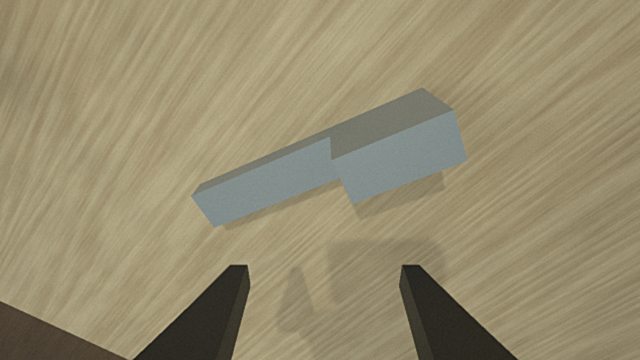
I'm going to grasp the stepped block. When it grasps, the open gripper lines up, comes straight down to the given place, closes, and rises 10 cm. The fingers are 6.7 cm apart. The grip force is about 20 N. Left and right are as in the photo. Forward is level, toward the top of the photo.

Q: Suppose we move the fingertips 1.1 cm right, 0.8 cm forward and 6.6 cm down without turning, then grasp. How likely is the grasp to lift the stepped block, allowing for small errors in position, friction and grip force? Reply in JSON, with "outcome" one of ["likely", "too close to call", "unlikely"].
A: {"outcome": "unlikely"}

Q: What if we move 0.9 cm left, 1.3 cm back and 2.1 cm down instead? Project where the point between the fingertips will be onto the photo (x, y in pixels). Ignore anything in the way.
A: (306, 263)

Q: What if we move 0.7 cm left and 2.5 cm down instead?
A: (310, 239)

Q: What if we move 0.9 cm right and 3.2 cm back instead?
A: (342, 324)

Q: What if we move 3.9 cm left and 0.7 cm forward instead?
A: (233, 262)

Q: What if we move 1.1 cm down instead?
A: (324, 258)

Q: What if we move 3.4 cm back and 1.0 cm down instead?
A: (324, 310)

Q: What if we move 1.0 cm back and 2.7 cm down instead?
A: (324, 251)

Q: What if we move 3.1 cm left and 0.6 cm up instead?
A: (251, 283)
